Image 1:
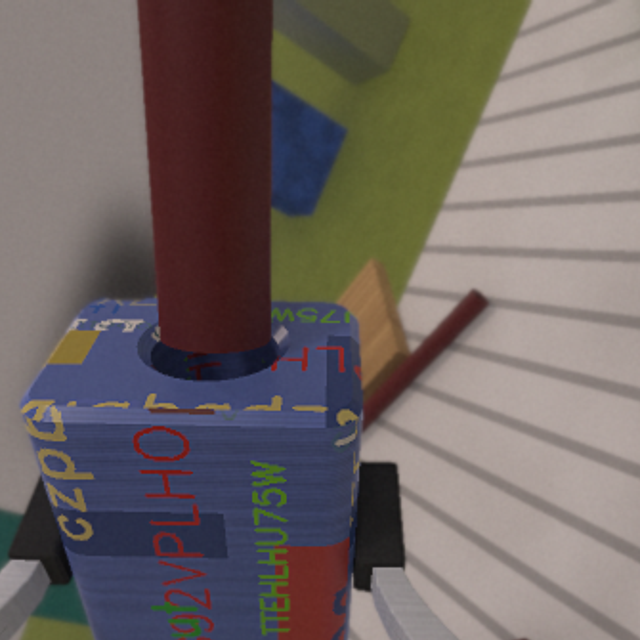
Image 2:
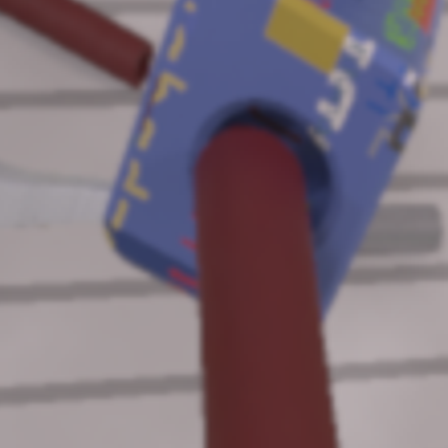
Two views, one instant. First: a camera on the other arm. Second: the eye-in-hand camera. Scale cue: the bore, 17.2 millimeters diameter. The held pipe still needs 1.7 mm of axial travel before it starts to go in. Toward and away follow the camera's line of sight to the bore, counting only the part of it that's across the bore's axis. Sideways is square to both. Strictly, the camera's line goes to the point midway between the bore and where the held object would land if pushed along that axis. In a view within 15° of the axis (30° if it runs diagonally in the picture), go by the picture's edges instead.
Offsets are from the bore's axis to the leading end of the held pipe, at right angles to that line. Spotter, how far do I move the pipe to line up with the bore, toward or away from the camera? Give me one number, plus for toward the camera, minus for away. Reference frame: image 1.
-1.9 mm
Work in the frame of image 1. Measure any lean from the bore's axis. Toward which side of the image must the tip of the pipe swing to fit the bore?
Right
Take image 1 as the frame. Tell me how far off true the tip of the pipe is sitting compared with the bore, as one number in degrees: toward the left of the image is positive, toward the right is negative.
4°
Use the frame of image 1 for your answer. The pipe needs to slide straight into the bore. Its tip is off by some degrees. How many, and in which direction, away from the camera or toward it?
12 degrees, toward the camera.
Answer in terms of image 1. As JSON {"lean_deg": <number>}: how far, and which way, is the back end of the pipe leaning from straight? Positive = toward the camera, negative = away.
{"lean_deg": -12}
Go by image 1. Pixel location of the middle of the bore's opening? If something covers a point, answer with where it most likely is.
(214, 341)
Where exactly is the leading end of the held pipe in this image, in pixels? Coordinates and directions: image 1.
(216, 336)
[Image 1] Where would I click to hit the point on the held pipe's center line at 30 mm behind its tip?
(207, 72)
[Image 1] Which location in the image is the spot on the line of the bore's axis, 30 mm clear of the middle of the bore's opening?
(190, 89)
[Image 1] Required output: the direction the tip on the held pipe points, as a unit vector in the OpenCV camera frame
[-0.05, 0.90, 0.44]
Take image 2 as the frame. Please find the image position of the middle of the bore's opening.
(265, 184)
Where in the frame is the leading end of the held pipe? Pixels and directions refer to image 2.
(249, 185)
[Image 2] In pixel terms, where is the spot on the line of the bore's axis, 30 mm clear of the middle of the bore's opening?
(229, 273)
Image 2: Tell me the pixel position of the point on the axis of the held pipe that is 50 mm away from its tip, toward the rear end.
(268, 402)
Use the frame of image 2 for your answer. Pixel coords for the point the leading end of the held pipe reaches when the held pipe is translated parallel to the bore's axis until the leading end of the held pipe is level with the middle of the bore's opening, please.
(251, 180)
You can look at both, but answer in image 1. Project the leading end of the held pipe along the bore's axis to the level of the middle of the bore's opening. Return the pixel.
(217, 348)
